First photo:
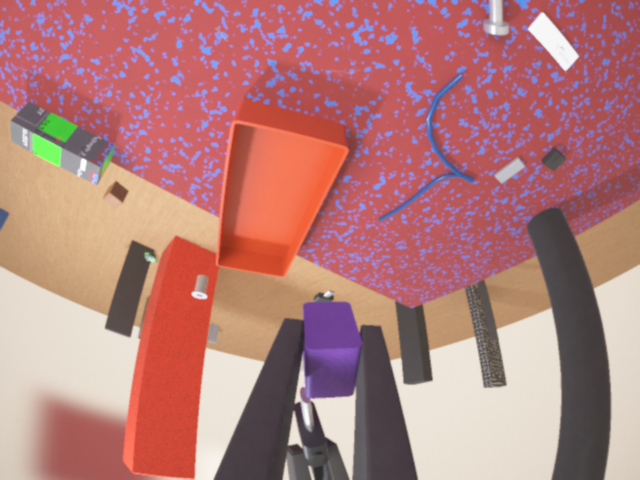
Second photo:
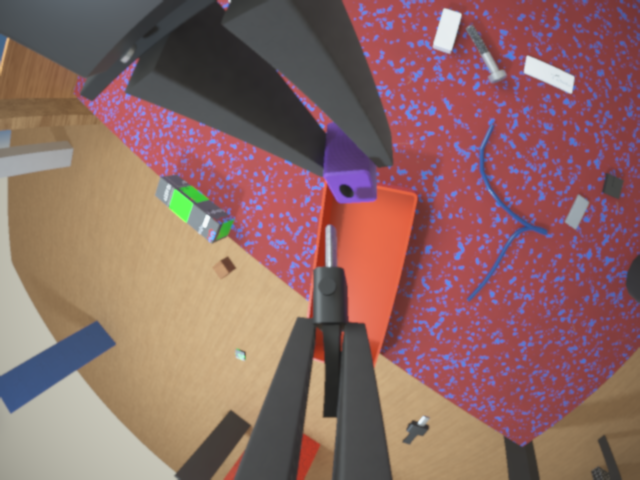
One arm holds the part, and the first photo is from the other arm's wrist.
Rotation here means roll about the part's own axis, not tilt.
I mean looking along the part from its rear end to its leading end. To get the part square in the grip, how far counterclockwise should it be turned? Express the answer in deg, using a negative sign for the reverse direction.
-7
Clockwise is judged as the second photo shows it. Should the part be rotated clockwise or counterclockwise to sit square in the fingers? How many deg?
clockwise, 7°
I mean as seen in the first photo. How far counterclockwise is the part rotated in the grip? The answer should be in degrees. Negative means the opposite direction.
-7
